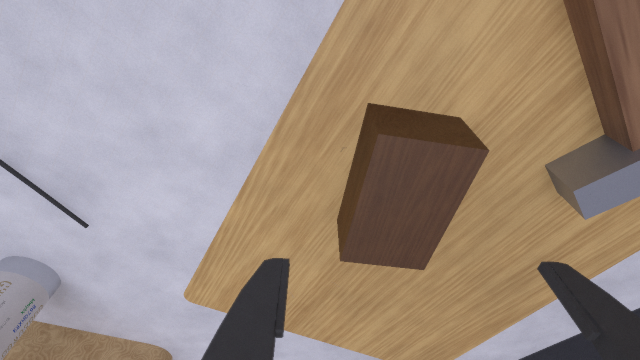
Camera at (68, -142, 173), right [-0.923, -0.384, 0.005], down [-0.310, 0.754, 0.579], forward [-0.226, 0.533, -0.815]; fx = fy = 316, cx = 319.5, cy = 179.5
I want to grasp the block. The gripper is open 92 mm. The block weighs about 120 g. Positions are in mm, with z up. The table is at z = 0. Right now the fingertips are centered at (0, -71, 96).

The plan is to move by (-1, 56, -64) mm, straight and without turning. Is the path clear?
No.

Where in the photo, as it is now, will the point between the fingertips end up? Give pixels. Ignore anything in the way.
(343, 236)

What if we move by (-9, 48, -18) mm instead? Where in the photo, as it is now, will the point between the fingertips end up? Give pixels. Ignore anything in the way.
(369, 298)

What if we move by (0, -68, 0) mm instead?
(562, 97)

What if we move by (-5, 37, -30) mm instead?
(370, 262)

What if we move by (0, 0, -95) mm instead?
(376, 140)

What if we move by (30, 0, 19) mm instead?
(343, 288)

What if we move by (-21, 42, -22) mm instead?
(393, 289)

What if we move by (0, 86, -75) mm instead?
(322, 254)
